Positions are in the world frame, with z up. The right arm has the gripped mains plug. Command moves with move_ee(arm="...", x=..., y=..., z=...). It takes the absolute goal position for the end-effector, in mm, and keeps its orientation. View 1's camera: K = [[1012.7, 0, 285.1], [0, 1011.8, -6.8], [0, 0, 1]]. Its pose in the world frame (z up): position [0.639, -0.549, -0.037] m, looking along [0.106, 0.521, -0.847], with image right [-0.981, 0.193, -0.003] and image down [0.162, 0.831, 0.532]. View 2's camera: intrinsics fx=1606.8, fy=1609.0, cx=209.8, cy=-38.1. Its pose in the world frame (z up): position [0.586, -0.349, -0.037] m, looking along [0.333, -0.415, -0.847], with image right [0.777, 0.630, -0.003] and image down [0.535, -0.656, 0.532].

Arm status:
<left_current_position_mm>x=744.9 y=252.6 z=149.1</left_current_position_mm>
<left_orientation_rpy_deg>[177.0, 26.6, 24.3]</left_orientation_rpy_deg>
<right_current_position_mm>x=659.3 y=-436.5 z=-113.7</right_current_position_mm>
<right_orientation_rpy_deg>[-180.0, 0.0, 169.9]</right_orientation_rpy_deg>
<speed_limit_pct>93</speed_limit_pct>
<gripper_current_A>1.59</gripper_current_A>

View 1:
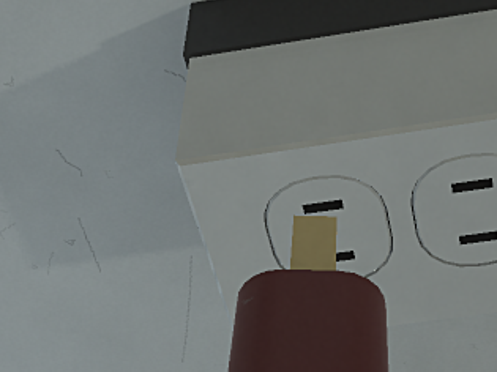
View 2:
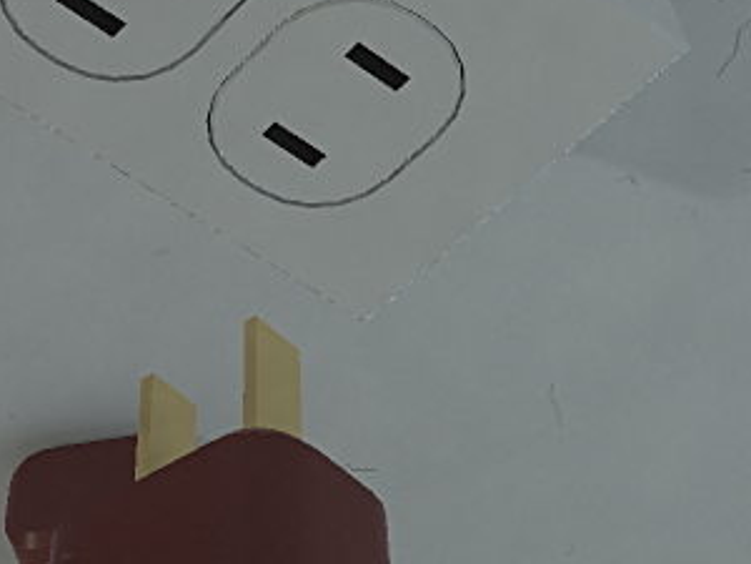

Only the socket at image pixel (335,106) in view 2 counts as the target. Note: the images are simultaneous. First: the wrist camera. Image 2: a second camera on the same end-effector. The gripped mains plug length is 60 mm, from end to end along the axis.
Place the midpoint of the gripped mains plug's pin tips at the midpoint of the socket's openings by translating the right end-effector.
move_ee(arm="right", x=659.6, y=-418.4, z=-135.0)
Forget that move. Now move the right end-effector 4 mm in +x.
move_ee(arm="right", x=663.3, y=-436.5, z=-113.7)
